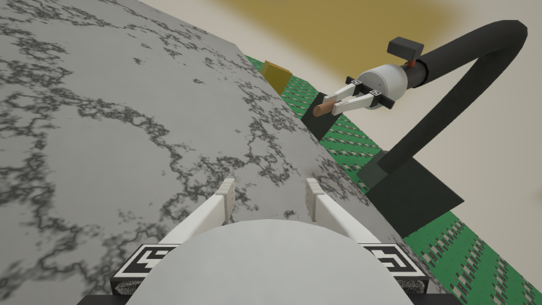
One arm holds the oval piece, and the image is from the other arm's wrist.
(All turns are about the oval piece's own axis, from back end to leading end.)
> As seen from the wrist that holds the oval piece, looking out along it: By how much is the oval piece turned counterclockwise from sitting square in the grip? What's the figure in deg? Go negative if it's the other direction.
28.4
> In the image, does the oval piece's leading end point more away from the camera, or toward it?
Toward
